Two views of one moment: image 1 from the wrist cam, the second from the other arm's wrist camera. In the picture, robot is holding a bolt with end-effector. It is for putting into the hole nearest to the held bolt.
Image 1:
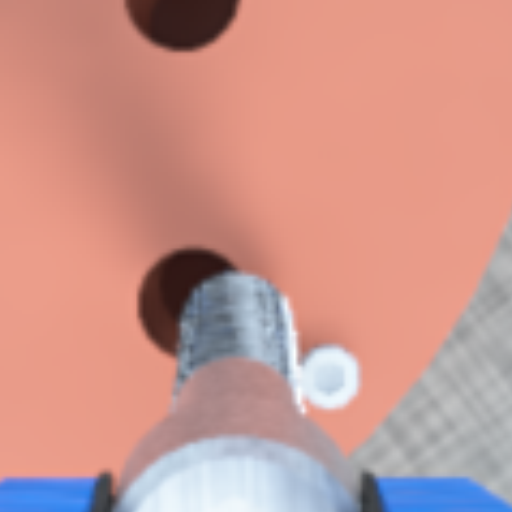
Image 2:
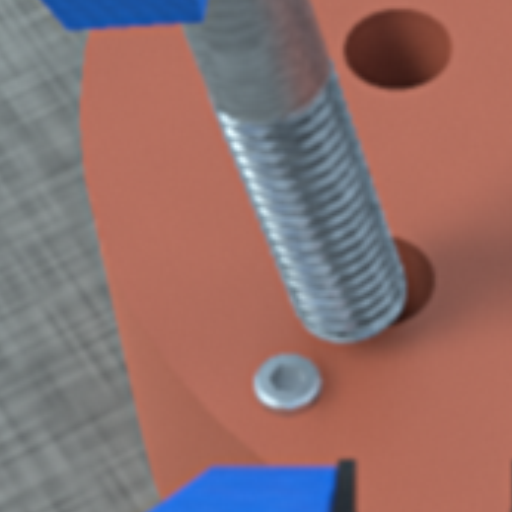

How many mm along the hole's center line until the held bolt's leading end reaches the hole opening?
3 mm
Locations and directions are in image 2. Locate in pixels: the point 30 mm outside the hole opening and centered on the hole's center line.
(364, 89)
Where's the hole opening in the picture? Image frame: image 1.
(193, 305)
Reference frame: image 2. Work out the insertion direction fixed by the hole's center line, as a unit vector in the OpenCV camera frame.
[0.02, 0.52, 0.85]
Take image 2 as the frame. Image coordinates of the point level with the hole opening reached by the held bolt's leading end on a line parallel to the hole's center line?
(353, 315)
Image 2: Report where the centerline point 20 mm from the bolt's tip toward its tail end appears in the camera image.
(307, 177)
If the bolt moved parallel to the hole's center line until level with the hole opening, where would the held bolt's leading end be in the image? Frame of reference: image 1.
(237, 323)
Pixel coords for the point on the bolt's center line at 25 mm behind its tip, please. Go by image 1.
(236, 390)
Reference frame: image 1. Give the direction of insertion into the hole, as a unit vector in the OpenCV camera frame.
[0.02, -0.18, 0.98]
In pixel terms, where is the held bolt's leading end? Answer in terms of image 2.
(352, 299)
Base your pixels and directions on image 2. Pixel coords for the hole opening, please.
(377, 280)
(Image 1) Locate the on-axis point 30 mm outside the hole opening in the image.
(180, 325)
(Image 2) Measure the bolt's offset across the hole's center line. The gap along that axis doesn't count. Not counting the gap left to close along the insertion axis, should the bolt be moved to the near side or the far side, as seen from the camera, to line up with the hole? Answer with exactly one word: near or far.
far
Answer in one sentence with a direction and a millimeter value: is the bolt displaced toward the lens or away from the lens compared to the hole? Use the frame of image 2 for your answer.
It is displaced 4 mm toward the lens.
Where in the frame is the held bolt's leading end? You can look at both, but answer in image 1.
(236, 325)
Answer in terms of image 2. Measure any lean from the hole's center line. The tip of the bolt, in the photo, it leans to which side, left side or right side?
right
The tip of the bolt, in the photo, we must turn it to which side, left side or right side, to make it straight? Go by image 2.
left
